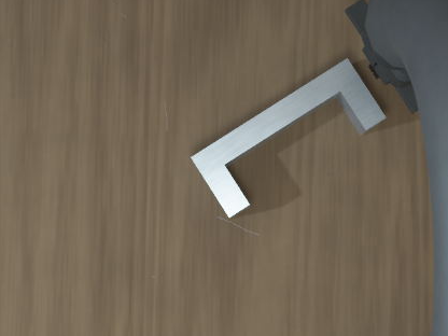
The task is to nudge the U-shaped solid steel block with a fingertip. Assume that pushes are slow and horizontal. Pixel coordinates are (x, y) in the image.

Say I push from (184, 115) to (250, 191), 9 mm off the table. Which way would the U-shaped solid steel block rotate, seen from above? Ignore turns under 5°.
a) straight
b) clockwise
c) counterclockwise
c
